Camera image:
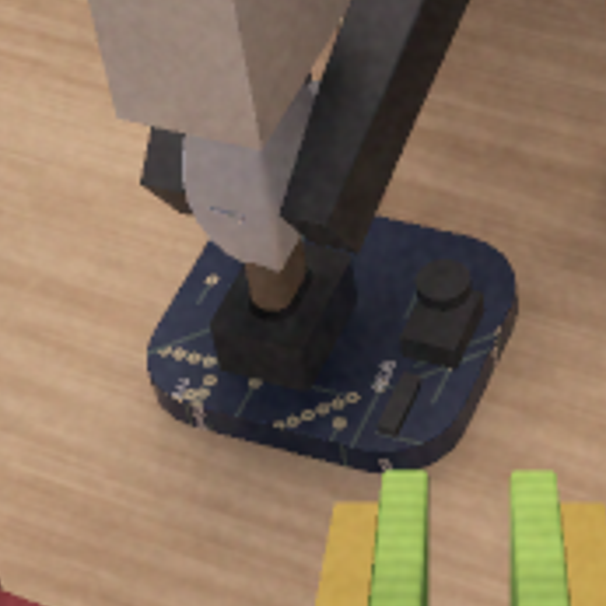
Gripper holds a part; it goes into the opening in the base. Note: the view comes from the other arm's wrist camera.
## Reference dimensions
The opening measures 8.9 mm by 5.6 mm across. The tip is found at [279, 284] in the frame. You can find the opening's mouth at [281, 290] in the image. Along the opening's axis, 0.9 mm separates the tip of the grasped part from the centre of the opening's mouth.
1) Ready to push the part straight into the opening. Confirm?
Yes. It's lined up and straight, so guide it straight in.
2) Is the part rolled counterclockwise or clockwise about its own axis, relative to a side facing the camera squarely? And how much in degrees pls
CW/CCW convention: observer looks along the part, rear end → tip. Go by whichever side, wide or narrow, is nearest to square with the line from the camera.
clockwise, 32°
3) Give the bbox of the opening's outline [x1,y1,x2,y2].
[248, 260, 313, 321]
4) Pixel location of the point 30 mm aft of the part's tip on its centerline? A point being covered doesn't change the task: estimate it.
[240, 85]
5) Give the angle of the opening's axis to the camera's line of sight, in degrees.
43°
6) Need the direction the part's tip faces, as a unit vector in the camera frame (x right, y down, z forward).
[0.07, 0.72, 0.68]
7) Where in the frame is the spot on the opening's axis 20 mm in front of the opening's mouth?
[255, 161]
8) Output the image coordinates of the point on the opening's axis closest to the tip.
[279, 284]
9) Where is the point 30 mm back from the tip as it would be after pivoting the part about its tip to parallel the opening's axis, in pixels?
[240, 85]
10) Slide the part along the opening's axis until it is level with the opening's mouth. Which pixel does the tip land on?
[281, 290]
